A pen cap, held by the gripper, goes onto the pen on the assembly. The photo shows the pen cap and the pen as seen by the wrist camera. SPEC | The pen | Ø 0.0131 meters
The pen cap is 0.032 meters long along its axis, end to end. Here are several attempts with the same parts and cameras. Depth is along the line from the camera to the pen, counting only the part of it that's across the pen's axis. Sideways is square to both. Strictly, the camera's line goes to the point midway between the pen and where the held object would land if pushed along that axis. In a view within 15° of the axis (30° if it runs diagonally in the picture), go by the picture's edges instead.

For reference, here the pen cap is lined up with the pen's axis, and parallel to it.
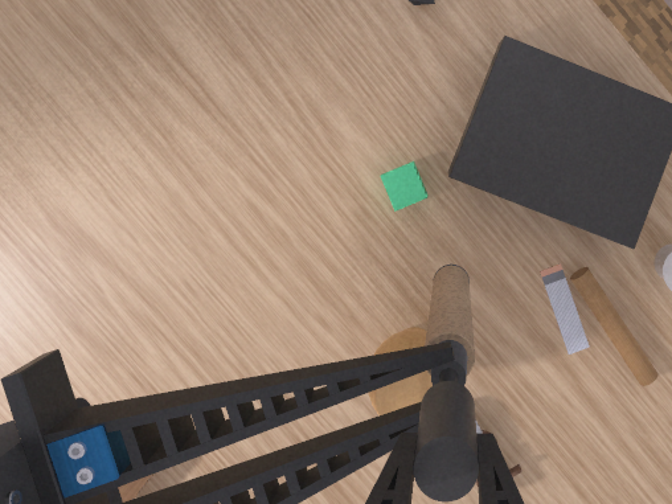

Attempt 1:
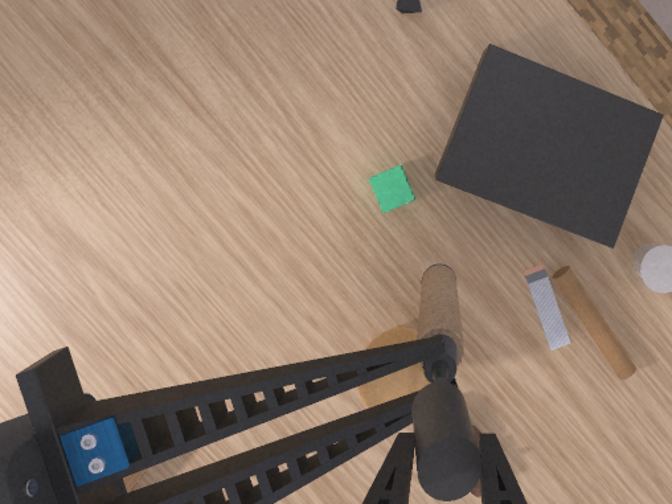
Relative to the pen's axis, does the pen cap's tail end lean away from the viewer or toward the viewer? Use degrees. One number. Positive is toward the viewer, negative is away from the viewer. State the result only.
0

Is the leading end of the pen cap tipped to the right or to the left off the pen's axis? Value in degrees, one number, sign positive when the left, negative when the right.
5

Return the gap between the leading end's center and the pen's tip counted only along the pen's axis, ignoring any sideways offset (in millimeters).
24 mm

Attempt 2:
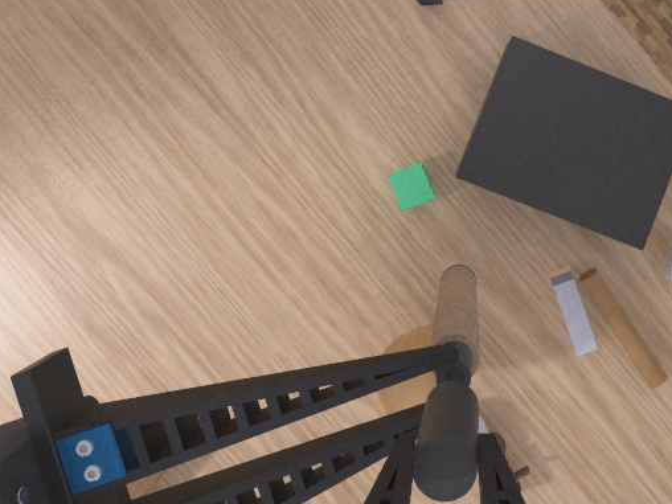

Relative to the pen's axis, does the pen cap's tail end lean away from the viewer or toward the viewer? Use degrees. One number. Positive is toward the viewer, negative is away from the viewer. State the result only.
0

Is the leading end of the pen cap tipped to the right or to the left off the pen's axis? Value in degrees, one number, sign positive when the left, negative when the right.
-2

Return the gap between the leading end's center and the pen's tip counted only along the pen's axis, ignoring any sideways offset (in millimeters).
9 mm

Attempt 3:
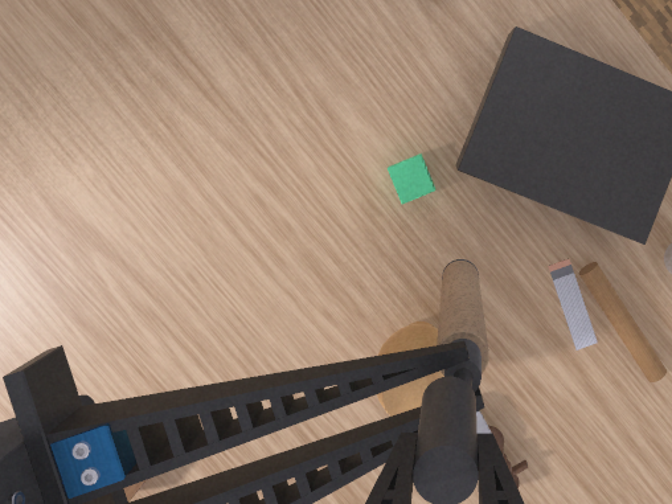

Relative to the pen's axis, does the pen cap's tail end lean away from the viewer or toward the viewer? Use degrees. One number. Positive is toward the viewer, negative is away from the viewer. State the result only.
-6

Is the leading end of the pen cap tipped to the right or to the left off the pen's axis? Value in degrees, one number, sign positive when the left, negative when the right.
-1

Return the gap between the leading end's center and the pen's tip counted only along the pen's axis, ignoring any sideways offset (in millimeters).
4 mm

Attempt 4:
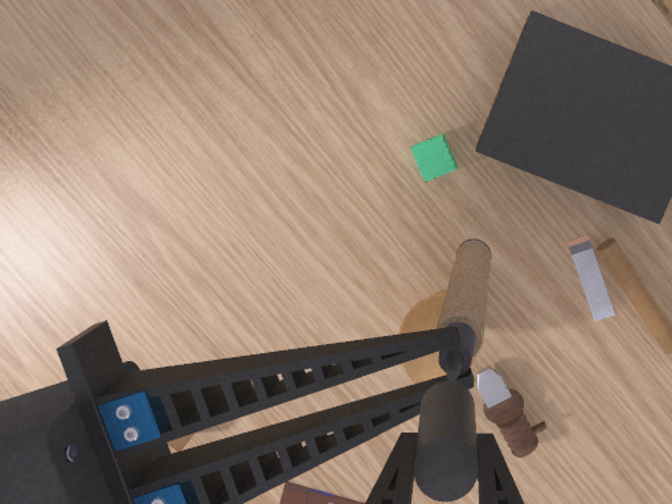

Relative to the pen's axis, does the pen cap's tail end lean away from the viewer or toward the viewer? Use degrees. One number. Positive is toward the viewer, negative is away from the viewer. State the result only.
6

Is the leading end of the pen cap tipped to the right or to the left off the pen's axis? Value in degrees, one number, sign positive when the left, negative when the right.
4

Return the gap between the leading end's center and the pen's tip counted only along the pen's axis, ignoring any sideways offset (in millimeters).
22 mm

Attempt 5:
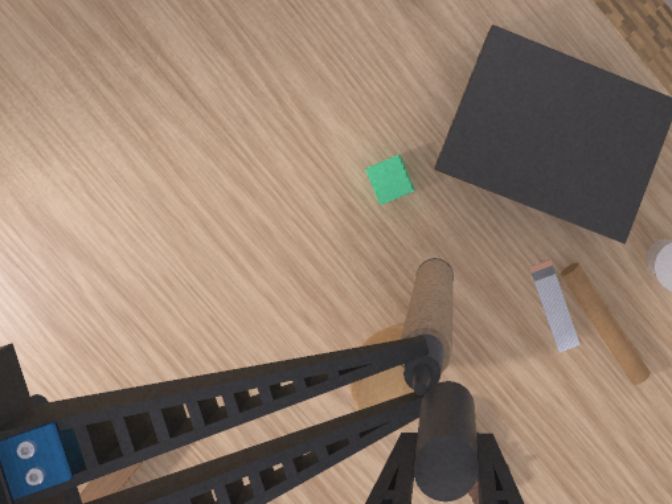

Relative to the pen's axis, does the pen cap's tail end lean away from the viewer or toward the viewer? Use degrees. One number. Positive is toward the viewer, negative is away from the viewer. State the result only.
0

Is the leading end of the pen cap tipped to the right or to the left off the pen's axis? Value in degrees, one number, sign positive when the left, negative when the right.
0

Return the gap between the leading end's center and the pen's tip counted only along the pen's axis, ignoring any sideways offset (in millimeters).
0 mm

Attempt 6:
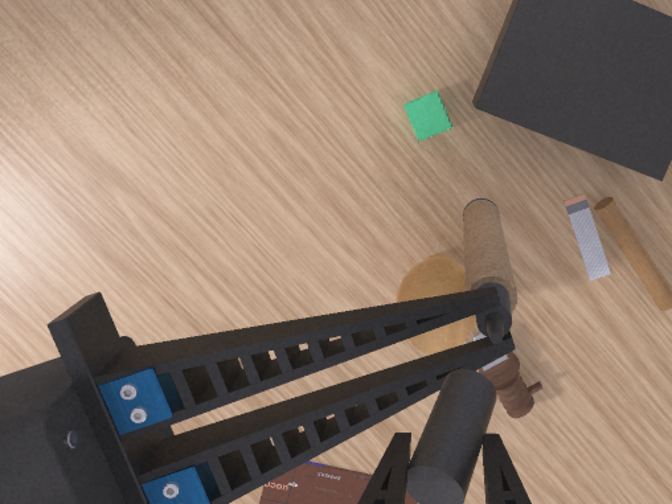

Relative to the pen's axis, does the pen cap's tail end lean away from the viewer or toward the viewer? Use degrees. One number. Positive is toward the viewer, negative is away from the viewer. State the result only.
-15

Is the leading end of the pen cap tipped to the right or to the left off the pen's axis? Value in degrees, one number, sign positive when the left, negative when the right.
-19

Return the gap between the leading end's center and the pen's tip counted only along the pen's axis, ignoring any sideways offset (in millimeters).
12 mm

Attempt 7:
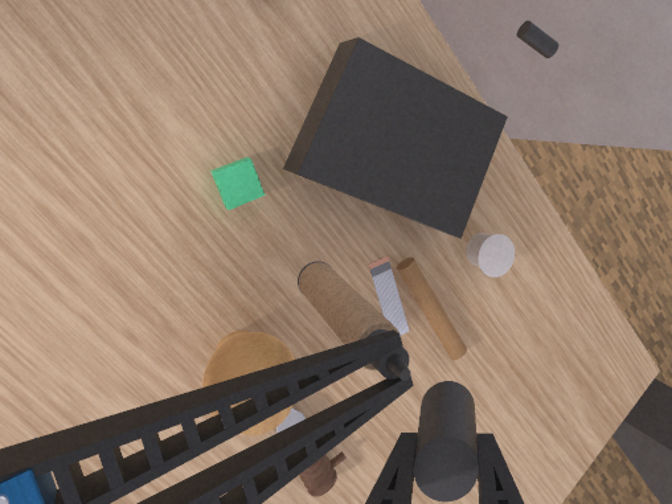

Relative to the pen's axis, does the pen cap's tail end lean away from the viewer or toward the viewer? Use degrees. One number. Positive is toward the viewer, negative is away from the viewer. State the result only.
19

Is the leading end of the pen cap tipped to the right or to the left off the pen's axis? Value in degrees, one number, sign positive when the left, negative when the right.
-19

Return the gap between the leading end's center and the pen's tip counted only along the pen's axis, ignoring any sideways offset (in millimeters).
33 mm
